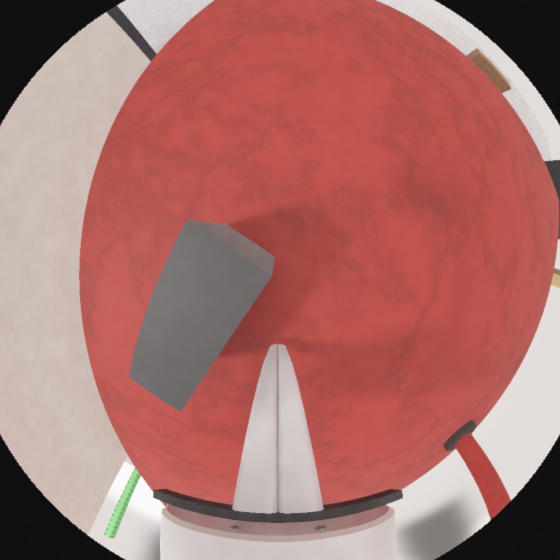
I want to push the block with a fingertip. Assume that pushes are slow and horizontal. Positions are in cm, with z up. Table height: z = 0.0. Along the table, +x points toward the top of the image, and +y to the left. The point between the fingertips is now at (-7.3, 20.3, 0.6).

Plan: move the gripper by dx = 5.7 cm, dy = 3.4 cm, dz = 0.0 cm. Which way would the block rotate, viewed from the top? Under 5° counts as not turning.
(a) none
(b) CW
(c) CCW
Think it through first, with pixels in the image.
The push goes from (277, 345) to (224, 265).
In the image, it goes mostly up.
The center of mass is at (198, 316). Projected to the push's height, it's at (211, 302).
The push's line passes right of the center of mass.
Pushing up, right of the center of mass, turns it counterclockwise.
Answer: c

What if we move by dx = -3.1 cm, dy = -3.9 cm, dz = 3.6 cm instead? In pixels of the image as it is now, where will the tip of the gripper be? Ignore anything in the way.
(336, 409)
